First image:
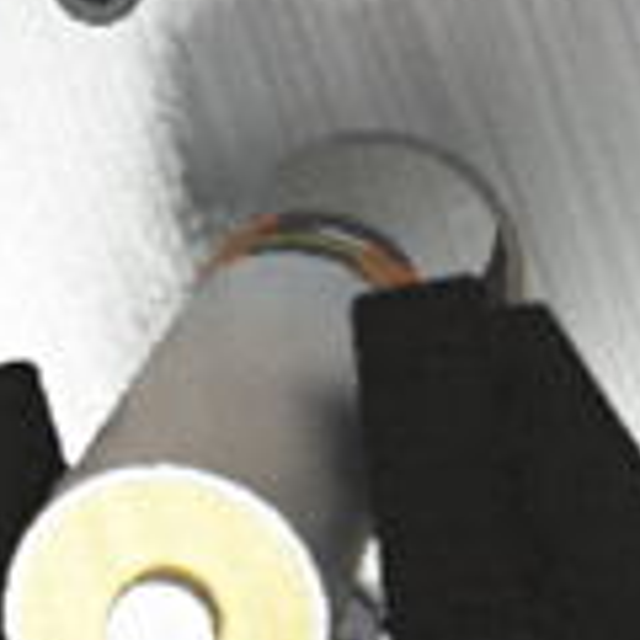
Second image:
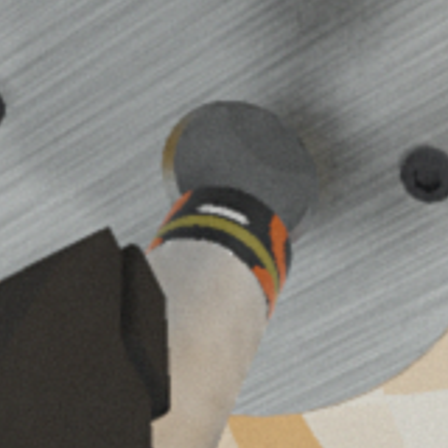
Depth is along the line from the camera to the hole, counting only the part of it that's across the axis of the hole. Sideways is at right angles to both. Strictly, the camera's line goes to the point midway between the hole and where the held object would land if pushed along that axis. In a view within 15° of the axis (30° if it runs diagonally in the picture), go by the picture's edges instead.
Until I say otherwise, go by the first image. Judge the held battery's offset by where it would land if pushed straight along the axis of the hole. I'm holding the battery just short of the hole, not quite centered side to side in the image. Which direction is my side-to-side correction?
Rightward.
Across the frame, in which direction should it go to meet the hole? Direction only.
right
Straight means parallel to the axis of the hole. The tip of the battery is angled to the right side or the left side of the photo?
It is angled to the right side.
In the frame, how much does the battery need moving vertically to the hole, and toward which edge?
1 mm, toward the top edge
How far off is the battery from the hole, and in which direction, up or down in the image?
1 mm down
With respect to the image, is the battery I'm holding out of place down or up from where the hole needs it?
down
